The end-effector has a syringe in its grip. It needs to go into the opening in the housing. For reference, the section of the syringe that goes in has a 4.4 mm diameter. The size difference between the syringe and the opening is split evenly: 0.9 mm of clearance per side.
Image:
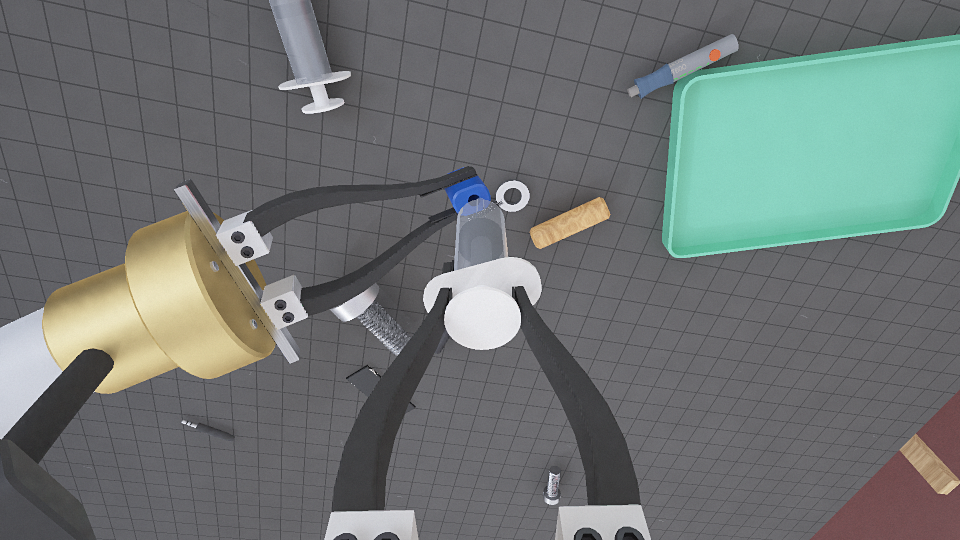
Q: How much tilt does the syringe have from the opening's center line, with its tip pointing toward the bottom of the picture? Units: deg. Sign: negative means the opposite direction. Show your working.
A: Tip at (480, 200)
50 mm back along its center line: (481, 253)
If it were straight, that would be at (507, 240)
The difference has a component of 11.4 px toward the bottom of the picture
At about 2.24 px/mm, that's 11.4 / 2.24 = 5.1 mm
Its back end leans asin(5.1 / 50) = 6° that way, so its tip points toward the top of the picture
=> -6
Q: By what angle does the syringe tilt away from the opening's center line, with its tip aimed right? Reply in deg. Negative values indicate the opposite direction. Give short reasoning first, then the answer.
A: Tip at (480, 200)
50 mm back along its center line: (481, 253)
If it were straight, that would be at (507, 240)
The difference has a component of 24.9 px left
At about 2.4 px/mm, that's 24.9 / 2.4 = 10.4 mm
Its back end leans asin(10.4 / 50) = 12° that way, so its tip points right
=> +12
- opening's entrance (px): (474, 200)
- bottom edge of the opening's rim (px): (474, 206)
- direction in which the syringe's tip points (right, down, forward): [-0.02, -0.55, 0.83]
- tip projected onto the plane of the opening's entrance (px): (480, 200)
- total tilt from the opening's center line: 13°
